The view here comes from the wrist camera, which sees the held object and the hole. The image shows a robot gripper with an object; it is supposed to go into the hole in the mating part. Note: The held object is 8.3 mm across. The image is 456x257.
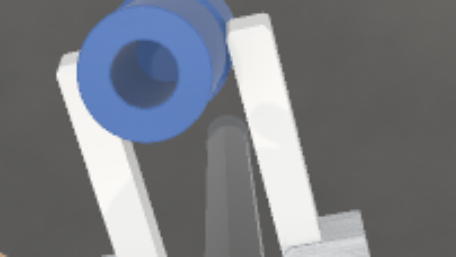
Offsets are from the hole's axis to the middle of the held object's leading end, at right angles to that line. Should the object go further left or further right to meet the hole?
left

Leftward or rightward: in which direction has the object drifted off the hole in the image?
Rightward

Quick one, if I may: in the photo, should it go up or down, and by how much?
Up, 10.6 mm

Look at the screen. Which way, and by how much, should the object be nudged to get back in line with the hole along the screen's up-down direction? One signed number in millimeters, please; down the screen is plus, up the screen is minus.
-10.6 mm

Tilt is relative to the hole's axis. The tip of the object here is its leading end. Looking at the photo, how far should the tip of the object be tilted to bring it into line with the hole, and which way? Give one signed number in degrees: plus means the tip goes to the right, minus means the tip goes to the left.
5°
